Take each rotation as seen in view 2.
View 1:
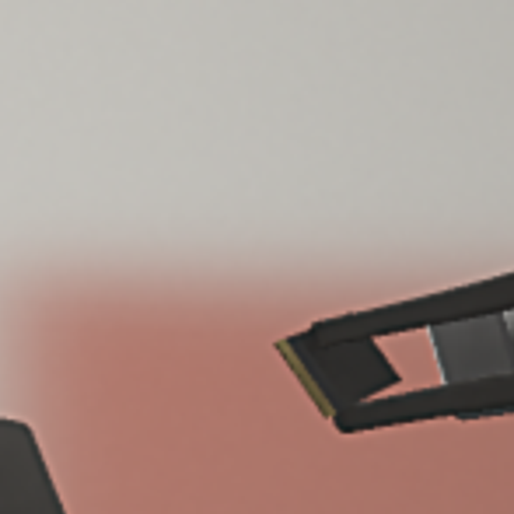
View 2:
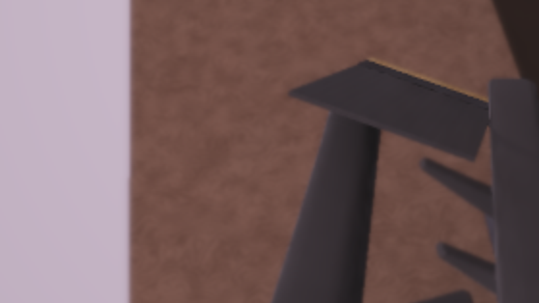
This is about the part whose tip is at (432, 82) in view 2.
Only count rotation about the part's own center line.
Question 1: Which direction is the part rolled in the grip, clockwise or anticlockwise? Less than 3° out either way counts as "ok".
Clockwise
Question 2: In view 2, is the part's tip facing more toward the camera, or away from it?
Away
